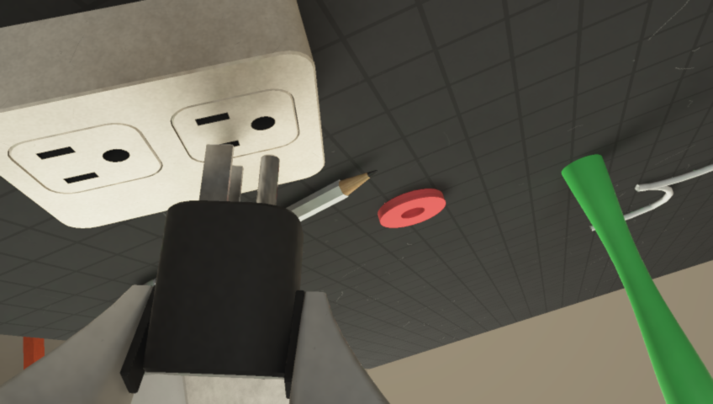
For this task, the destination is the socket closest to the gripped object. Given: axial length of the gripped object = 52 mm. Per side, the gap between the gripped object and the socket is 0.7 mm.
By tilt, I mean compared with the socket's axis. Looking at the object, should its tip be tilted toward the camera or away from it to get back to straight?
away
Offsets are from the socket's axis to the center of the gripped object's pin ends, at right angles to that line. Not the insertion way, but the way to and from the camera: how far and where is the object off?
4.4 mm too far from the camera
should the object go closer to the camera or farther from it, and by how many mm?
closer to the camera, 4.4 mm
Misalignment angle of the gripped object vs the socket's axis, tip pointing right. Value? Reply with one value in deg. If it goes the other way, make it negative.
+16
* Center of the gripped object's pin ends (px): (246, 156)
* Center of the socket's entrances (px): (239, 128)
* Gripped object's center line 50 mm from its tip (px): (224, 366)
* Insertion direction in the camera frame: [-0.25, -0.89, 0.39]
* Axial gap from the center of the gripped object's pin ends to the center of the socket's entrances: 5.5 mm
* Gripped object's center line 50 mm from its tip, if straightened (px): (288, 357)
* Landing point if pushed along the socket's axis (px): (242, 137)
